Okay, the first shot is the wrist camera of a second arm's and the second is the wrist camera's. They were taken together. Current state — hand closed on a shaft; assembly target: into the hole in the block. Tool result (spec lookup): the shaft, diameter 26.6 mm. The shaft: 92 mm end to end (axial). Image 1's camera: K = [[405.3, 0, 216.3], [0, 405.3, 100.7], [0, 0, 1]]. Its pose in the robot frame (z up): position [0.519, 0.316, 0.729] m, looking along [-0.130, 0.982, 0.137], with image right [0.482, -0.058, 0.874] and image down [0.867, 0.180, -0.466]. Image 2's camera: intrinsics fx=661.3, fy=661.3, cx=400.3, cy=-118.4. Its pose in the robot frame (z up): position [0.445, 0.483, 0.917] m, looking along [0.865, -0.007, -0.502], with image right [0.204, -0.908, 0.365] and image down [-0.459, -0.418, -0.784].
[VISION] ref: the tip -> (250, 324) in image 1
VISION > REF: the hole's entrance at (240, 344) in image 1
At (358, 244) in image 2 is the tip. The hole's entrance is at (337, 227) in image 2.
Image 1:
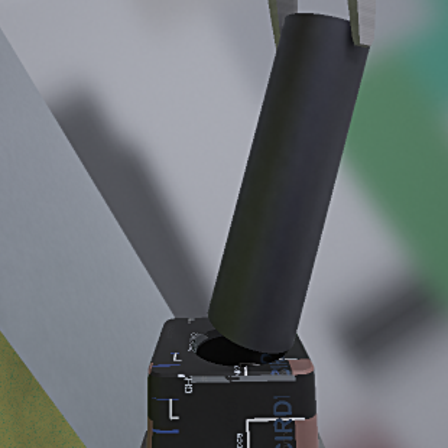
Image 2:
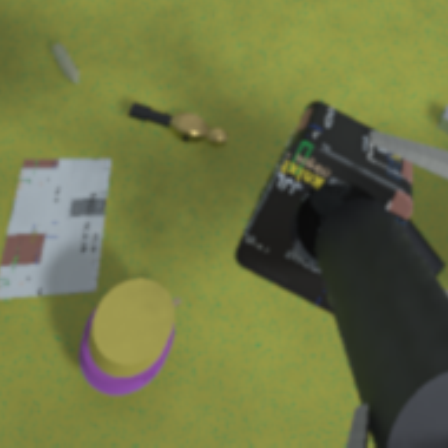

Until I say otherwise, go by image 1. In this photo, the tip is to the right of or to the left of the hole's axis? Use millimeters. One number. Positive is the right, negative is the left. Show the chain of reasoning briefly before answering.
Tip at (250, 324), hole at (240, 344)
Gap along the axis ≈ 7.9 mm
Pushed straight in, it lands at (251, 353)
Its miss has a component of 10.7 px to the right
Scale that way ≈ 3.29 px/mm
Offset = 10.7 / 3.29 = 3.3 mm
Final answer: 3.3
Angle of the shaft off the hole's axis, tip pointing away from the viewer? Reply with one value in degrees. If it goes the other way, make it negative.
8
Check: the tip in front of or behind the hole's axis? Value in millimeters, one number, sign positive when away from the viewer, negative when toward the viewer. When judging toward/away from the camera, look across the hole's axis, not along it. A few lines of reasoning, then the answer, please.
Image 1: tip at (250, 324), hole at (240, 344)
Image 2: tip at (358, 244), hole at (337, 227)
Let g be the gap along the axis, d the offset away from image 1's camera, and s the offset to the right in image 1
s ≈ 3.3 mm
In image 1 it looks 5.1 mm out along the axis: 0.94 g + 0.35 d = 5.1
In image 2 it looks 7.3 mm across the axis (right is positive): -0.93 d + 0.35 s = 7.3
Solving: g = 7.9 mm, d = -6.6 mm
Final answer: -6.6
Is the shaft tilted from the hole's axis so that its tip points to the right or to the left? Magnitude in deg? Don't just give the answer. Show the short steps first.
Tip at (250, 324)
50 mm back along its center line: (292, 162)
If it were straight, that would be at (245, 156)
The difference has a component of 45.3 px to the right
At about 3.22 px/mm, that's 45.3 / 3.22 = 14.1 mm
Its tail end leans asin(14.1 / 50) = 16° that way, so its tip points to the left
Final answer: 16° left
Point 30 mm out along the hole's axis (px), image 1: (237, 243)
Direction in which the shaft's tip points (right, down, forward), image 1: [-0.26, 0.97, -0.02]
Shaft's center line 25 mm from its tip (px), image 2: (376, 280)
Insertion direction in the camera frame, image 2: [0.01, -0.04, 1.00]
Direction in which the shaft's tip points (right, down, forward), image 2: [-0.25, 0.13, 0.96]
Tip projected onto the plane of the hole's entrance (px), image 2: (360, 229)
